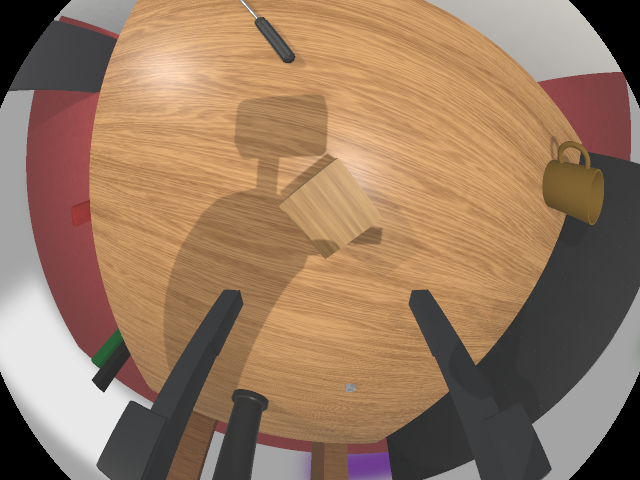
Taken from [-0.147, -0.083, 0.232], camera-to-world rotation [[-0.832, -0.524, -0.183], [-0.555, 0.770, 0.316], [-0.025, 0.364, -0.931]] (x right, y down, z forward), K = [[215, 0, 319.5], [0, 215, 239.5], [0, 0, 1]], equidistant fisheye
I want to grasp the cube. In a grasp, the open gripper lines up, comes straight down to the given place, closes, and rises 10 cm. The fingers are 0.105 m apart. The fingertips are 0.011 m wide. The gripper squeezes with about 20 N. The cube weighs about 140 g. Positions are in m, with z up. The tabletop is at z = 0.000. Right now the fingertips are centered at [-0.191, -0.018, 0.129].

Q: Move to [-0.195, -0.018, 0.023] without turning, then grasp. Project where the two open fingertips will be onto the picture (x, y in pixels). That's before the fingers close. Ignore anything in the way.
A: [278, 239] and [377, 239]

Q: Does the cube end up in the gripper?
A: No

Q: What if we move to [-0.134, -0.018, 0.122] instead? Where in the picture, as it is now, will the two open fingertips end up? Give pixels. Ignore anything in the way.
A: [176, 244] and [335, 245]

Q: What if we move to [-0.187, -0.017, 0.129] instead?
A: [235, 294] and [404, 295]
